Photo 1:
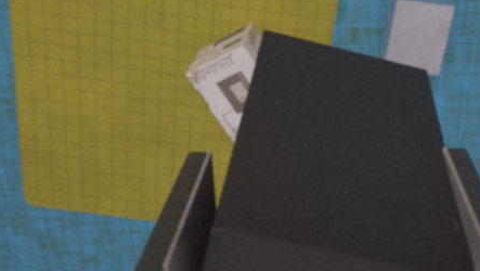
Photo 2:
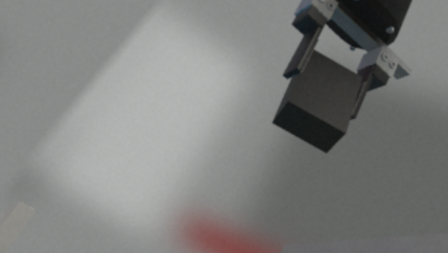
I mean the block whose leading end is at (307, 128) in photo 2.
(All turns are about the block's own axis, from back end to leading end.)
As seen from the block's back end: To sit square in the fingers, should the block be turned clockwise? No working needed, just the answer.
No
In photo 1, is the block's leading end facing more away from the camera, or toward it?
Away
